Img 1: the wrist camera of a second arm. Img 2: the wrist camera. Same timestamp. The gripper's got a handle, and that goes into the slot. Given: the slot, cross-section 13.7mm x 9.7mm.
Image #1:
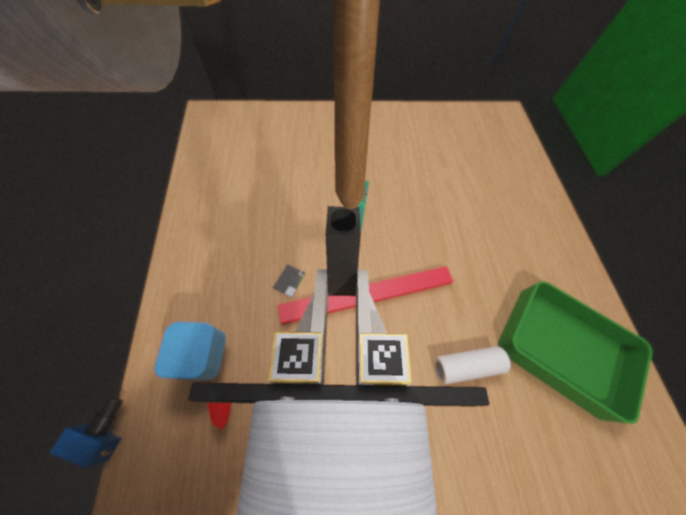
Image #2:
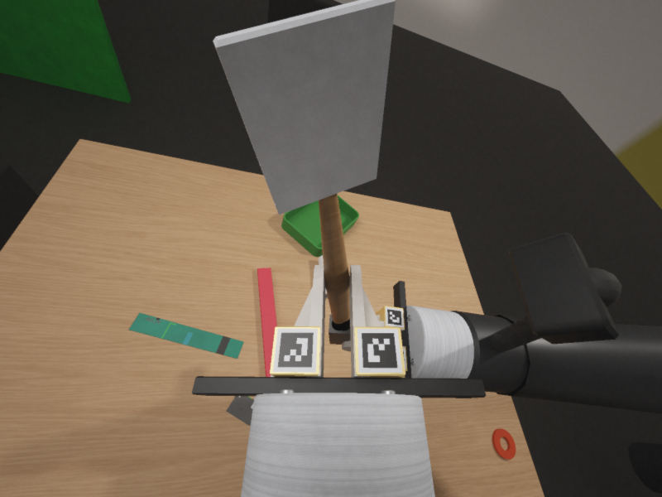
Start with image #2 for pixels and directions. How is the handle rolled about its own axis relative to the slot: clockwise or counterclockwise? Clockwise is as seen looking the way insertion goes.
counterclockwise

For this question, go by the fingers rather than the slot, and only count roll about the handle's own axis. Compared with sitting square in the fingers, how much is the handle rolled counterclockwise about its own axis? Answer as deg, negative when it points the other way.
24

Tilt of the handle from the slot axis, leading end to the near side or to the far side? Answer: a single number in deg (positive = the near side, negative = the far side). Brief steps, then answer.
If it were straight, the handle would be seen about 16° from end-on
It's seen about 17° from end-on
Its back end leans 17 - 16 = 1° to the far side, so its leading end points to the near side
Answer: 1

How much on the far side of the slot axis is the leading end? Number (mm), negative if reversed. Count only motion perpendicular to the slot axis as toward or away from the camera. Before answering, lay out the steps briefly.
Image #2: leading end at (341, 318), slot at (341, 324)
Image #1: leading end at (348, 203), slot at (343, 219)
Let g be the gap along the axis, d the offset away from image #2's camera, and s the offset to the right in image #2
s ≈ 0.0 mm
In image #2 it looks 3.8 mm out along the axis: 0.26 g + 0.96 d = 3.8
In image #1 it looks 5.9 mm out along the axis: 0.78 g - 0.62 s = 5.9
Solving: g = 7.6 mm, d = 1.9 mm
Answer: 1.9

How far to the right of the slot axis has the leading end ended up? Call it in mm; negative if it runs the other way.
0.0

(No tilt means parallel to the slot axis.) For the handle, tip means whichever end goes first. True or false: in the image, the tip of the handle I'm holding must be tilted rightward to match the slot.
False

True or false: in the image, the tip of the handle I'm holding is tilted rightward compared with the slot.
True

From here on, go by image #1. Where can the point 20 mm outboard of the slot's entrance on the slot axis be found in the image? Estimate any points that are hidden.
(344, 171)

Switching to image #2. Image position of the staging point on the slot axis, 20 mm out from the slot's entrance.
(341, 315)

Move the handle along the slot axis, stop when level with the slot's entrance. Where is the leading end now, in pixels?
(341, 321)

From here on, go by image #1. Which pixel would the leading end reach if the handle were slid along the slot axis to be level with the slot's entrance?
(348, 219)
